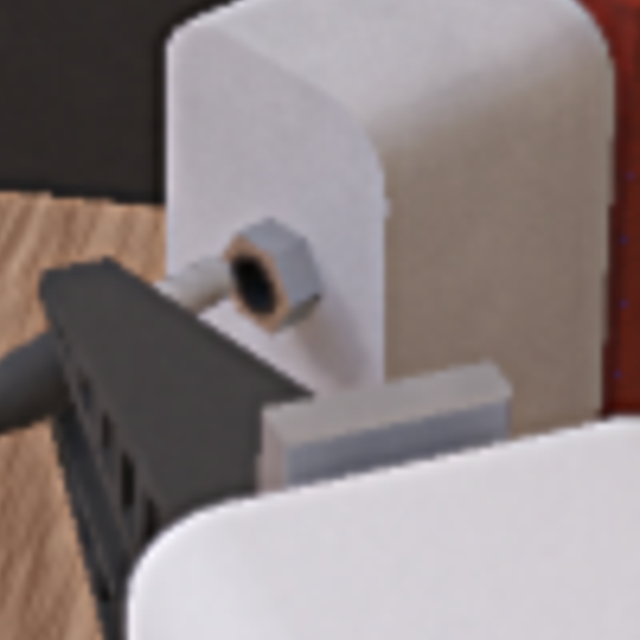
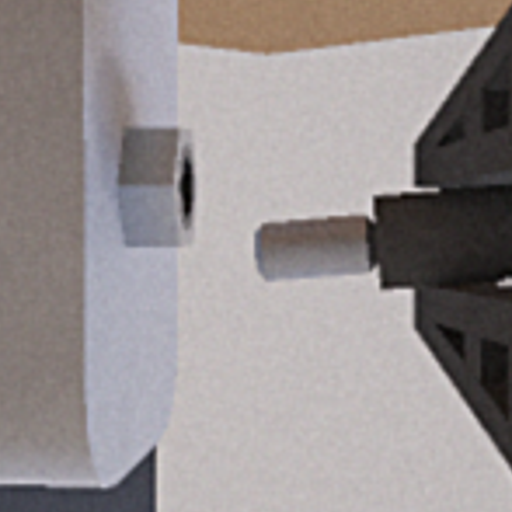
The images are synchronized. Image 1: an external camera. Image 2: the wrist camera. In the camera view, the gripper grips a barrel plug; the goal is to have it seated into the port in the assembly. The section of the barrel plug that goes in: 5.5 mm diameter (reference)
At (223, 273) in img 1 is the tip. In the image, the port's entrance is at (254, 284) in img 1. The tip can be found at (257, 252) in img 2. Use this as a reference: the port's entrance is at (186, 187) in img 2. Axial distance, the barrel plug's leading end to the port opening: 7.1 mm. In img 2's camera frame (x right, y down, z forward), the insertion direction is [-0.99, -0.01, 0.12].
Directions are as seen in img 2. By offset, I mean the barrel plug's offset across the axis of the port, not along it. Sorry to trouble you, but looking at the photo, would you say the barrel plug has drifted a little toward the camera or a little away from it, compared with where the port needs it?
toward
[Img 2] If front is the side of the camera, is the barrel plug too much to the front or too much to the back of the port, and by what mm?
Too much to the front, 2.8 mm.
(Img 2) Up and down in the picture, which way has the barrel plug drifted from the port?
Down
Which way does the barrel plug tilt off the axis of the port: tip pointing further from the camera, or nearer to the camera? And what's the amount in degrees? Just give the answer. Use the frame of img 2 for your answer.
0 degrees
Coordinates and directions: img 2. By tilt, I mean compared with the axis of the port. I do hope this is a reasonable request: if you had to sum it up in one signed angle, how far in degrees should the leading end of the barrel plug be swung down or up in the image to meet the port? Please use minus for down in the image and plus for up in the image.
+5°
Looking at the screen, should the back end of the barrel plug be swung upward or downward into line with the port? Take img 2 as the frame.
downward
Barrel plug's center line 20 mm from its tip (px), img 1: (88, 350)
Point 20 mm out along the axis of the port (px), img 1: (121, 348)
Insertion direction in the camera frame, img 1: [0.74, -0.35, 0.57]
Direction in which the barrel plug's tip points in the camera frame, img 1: [0.74, -0.43, 0.52]
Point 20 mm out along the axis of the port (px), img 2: (398, 187)
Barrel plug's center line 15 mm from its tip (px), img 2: (420, 239)
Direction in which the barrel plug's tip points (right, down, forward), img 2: [-0.99, 0.08, 0.12]
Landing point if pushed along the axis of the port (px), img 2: (181, 252)
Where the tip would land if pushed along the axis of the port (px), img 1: (270, 250)
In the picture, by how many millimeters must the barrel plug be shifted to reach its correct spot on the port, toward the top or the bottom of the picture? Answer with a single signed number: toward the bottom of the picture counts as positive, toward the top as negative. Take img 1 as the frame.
+2.6 mm
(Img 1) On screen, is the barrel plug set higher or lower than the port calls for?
higher
